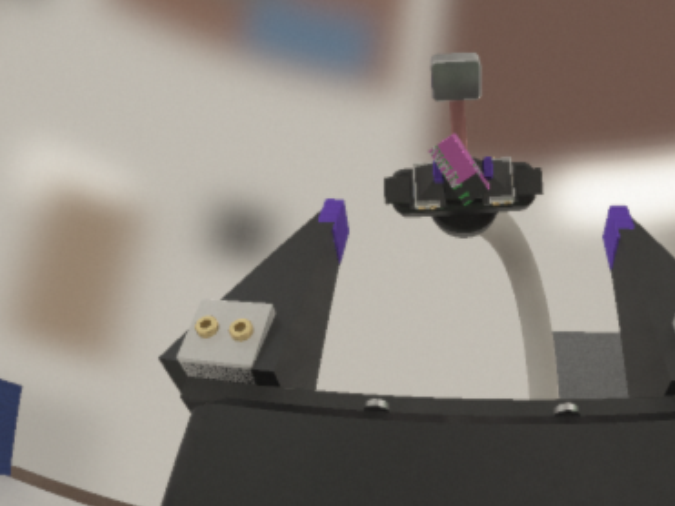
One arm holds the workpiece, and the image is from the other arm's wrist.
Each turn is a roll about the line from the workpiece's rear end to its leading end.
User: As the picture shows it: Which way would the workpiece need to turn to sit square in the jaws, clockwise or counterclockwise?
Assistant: clockwise
